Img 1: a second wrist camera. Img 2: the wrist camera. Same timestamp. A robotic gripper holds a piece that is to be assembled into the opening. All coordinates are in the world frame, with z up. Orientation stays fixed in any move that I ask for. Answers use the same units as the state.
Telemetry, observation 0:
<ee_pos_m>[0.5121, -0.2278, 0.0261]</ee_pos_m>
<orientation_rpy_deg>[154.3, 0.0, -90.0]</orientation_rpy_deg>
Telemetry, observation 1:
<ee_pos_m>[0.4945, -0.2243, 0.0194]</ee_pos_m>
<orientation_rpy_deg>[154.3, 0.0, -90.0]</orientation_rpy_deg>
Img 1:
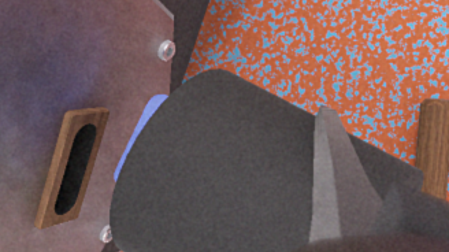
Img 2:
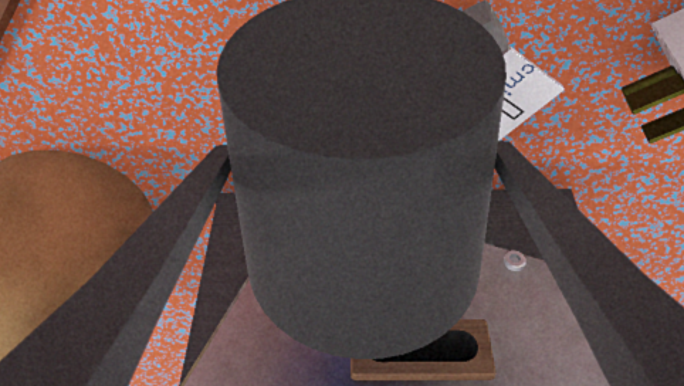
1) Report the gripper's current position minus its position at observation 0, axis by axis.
[-0.0176, 0.0035, -0.0067]
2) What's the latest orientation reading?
[154.3, 0.0, -90.0]
